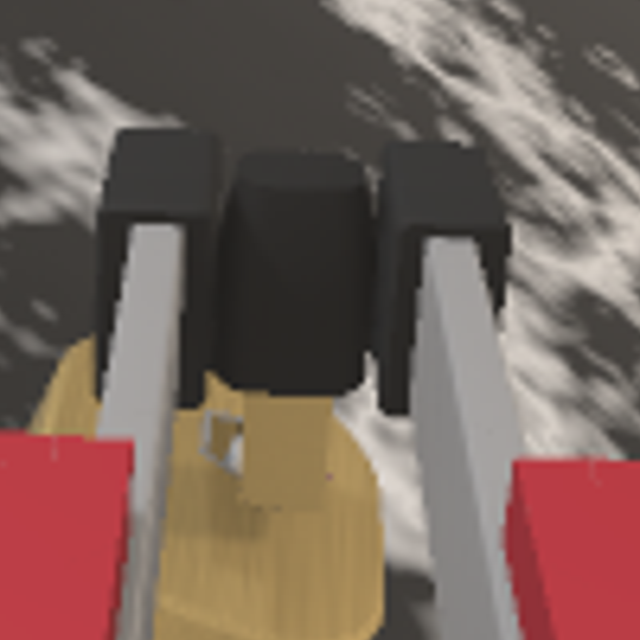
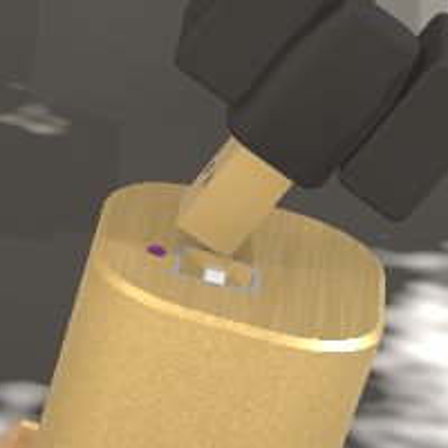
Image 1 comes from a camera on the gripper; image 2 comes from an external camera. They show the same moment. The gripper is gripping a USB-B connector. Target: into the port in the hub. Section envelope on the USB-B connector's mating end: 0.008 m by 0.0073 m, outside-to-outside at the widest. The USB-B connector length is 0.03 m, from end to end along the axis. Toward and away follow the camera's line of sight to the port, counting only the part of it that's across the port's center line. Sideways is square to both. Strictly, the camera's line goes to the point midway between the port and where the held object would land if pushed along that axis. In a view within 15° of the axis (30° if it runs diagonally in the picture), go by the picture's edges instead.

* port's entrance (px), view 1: (250, 450)
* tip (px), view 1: (279, 487)
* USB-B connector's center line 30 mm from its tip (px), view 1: (301, 171)
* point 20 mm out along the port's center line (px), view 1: (346, 275)
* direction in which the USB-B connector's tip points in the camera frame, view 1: [-0.02, 0.93, 0.37]
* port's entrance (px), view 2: (217, 269)
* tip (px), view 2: (203, 231)
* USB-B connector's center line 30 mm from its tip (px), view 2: (379, 21)
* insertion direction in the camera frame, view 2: [-0.19, 0.84, 0.51]
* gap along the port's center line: 1.5 mm
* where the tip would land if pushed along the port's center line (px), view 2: (199, 243)
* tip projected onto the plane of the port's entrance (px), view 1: (272, 500)

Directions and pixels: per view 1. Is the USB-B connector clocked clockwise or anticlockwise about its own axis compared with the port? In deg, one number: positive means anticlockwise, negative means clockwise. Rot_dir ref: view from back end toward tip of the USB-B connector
1

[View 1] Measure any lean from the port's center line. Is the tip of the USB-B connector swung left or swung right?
It's swung right.

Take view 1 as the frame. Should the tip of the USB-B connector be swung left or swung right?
It should be swung left.

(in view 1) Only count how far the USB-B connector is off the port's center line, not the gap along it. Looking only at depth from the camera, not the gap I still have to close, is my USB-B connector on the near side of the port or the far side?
It's on the near side.

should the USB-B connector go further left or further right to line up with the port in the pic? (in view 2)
further right

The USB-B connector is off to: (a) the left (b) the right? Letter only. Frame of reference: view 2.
a
